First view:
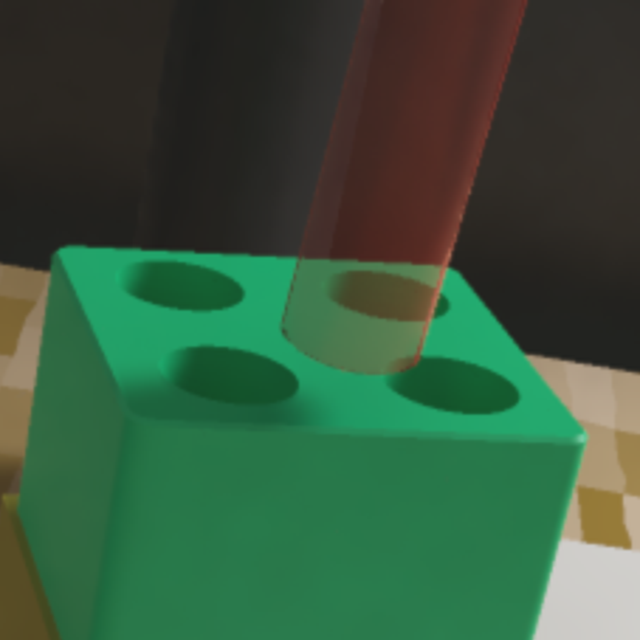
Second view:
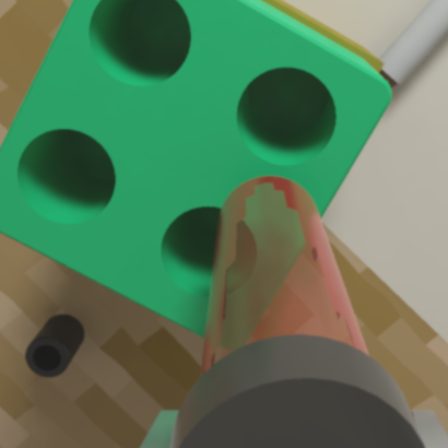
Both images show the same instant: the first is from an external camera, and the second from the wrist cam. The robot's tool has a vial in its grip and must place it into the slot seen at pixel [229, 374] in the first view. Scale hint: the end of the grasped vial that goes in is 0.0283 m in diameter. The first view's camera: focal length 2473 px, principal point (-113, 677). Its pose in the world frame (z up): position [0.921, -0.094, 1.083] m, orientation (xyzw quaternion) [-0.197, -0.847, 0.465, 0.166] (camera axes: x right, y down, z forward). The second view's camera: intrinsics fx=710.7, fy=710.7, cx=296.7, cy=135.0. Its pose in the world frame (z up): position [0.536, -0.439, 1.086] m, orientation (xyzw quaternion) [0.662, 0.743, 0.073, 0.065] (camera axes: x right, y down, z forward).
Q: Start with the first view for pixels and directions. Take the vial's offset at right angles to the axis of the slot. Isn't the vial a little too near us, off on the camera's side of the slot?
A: Yes

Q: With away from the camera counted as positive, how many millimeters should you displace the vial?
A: 2.8 mm

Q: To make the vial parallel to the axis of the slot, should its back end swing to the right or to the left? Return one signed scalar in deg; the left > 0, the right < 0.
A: +4

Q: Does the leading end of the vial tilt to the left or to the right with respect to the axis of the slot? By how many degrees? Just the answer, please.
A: left, 4 degrees

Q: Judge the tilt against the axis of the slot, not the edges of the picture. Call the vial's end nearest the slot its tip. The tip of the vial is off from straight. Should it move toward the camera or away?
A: toward

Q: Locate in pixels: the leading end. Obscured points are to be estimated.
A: (348, 344)

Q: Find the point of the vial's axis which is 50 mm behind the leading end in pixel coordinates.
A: (415, 107)

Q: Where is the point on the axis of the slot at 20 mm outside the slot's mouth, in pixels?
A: (245, 283)

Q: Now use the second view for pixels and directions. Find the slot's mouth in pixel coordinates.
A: (209, 252)

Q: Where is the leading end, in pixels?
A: (269, 224)

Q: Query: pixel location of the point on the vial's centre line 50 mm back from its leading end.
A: (277, 297)

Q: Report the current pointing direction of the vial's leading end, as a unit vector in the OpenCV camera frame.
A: [-0.07, -0.18, 0.98]

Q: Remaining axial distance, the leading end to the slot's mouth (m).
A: 0.0120 m

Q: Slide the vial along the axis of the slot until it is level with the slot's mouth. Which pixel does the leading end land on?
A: (270, 211)

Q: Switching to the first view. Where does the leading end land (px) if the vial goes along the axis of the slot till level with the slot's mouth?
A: (337, 399)

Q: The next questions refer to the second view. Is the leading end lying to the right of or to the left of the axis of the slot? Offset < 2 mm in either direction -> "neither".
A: right
